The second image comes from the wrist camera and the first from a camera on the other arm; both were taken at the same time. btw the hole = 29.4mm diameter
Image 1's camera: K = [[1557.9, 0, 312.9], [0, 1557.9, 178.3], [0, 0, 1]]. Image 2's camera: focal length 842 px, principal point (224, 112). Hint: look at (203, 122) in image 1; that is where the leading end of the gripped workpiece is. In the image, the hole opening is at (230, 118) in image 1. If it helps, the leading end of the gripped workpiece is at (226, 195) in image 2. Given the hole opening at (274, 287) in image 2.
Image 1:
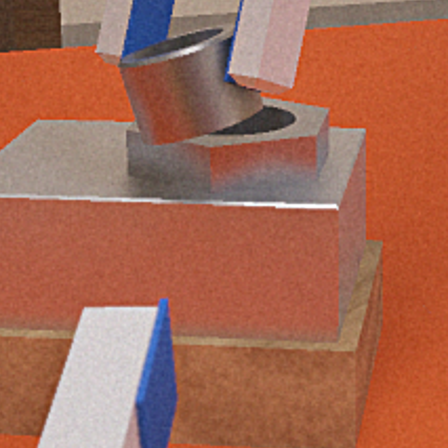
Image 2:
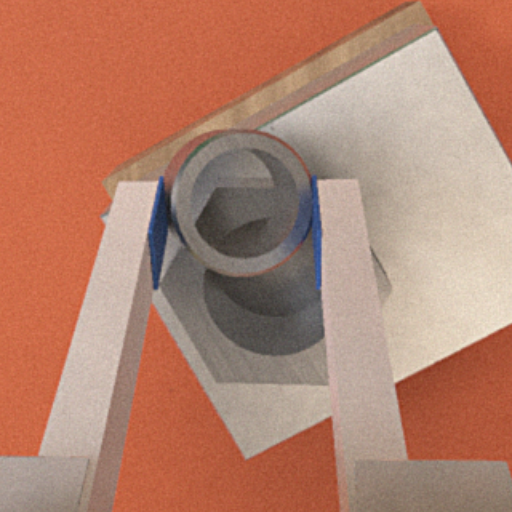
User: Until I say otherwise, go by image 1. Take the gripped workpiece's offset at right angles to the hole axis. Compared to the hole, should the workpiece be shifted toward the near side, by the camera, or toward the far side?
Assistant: Toward the far side, 22 mm.
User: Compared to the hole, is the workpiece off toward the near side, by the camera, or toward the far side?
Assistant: Toward the near side, 22 mm.
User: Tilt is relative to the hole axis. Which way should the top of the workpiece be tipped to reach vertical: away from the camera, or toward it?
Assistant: toward
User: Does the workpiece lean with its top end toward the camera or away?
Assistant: away
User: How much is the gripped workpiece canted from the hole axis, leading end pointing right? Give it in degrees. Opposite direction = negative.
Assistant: 16
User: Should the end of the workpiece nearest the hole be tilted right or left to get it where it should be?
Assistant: left
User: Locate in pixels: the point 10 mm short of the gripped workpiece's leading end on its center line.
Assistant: (188, 77)
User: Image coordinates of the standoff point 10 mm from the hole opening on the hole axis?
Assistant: (229, 75)
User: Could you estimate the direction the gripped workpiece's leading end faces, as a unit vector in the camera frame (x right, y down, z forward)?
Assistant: [0.28, 0.93, 0.24]
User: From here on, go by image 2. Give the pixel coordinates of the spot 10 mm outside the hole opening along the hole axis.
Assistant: (274, 304)
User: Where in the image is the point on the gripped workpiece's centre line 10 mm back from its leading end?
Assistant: (236, 199)
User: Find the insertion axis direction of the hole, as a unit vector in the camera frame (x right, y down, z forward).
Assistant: [0.06, -0.12, 0.99]
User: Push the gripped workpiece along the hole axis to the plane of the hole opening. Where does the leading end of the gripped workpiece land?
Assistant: (227, 190)
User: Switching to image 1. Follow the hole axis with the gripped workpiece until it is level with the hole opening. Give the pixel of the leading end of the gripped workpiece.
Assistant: (203, 144)
